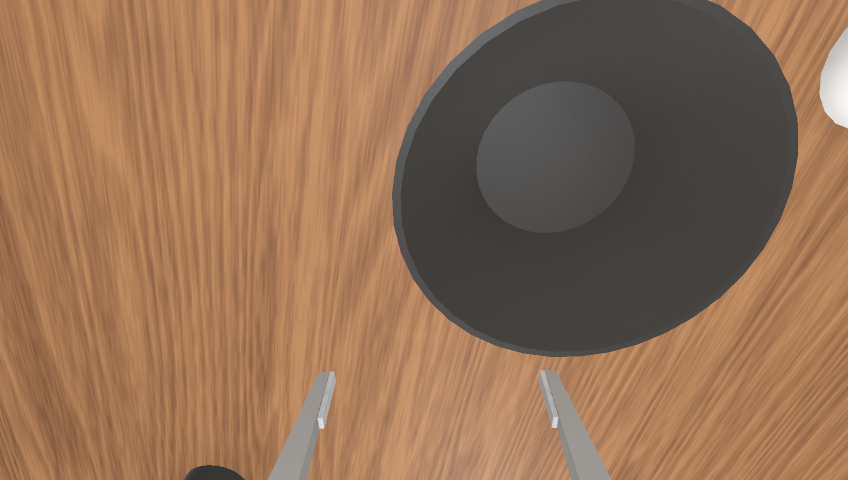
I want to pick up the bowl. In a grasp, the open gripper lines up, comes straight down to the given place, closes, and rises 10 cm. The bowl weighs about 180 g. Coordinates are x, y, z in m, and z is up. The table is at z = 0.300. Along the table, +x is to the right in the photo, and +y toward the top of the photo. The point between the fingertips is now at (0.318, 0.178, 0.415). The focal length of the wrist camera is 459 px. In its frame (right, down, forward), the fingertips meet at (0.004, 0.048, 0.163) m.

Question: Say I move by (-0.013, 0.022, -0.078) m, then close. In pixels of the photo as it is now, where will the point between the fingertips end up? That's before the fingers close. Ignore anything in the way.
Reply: (408, 224)

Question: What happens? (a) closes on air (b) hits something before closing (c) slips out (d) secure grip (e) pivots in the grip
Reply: e
